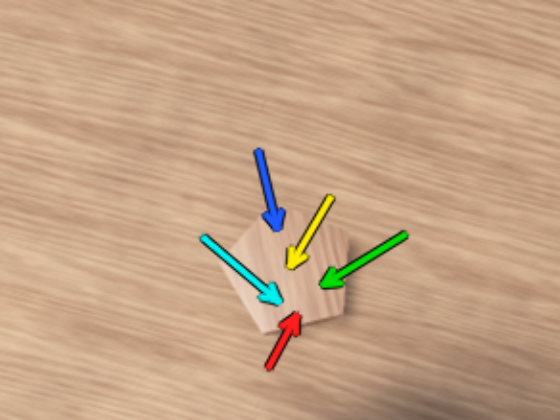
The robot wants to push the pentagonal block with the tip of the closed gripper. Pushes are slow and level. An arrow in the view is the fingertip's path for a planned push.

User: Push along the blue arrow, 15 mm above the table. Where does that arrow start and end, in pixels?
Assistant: From (258, 151) to (277, 227)

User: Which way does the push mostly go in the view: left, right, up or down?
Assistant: down

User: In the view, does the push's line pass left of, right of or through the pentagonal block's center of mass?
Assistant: Through it

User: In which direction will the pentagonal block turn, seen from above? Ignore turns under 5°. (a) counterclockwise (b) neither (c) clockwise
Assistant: b
